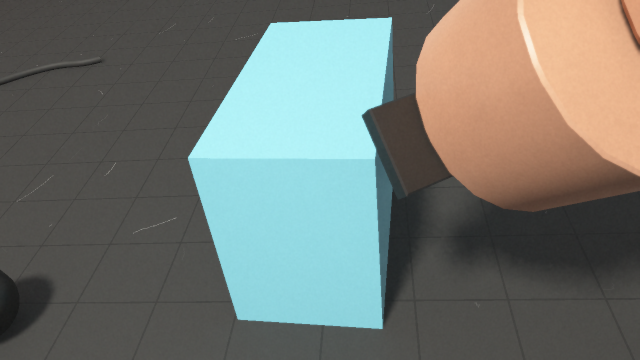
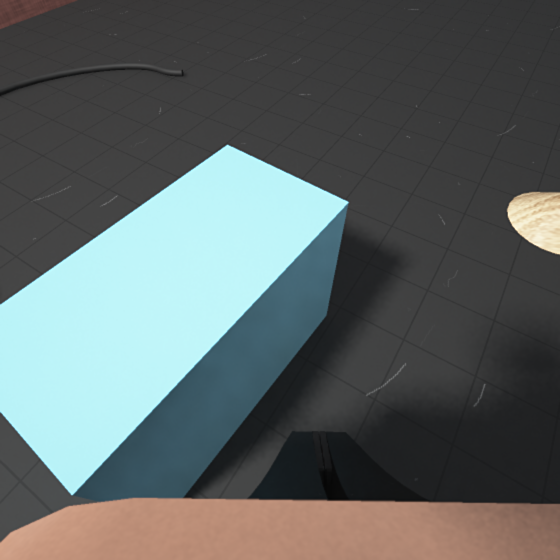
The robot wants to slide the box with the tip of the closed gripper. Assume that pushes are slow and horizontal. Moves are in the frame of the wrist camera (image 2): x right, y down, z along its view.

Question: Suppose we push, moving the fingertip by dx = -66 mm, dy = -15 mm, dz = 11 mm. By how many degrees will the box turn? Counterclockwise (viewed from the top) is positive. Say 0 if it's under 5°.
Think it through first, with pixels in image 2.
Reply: The push goes from (318, 446) to (99, 379).
In image 2, it goes mostly left.
The center of mass is at (198, 325). Projected to the push's height, it's at (185, 291).
The push's line passes below the center of mass.
Pushing left, below the center of mass, turns it clockwise.
Answer: -26
